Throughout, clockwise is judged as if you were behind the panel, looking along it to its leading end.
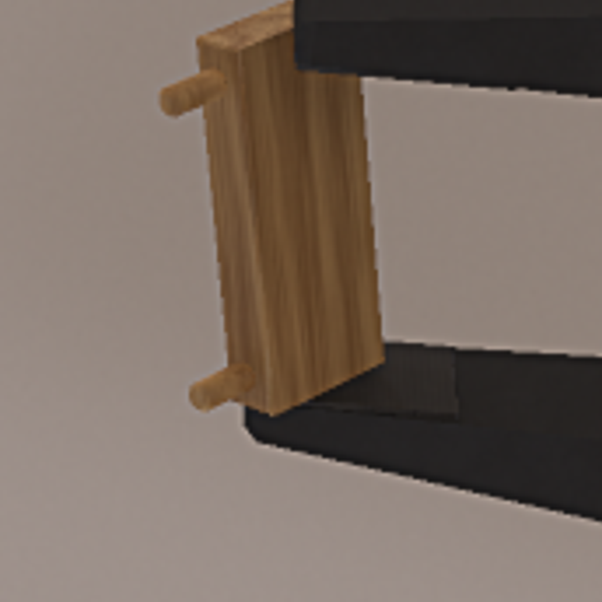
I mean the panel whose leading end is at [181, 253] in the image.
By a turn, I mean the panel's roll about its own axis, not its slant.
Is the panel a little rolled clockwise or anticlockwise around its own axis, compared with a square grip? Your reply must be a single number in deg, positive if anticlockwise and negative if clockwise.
-16
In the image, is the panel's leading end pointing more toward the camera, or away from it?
Toward
